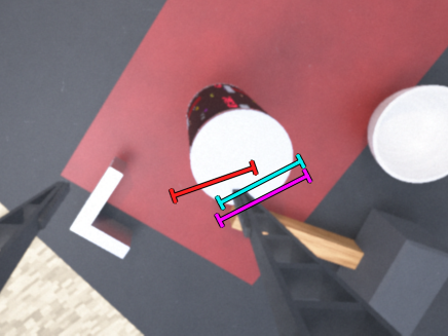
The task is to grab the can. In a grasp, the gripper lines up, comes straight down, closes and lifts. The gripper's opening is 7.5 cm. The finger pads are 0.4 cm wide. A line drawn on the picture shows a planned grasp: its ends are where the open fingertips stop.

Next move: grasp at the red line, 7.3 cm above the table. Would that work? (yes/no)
no
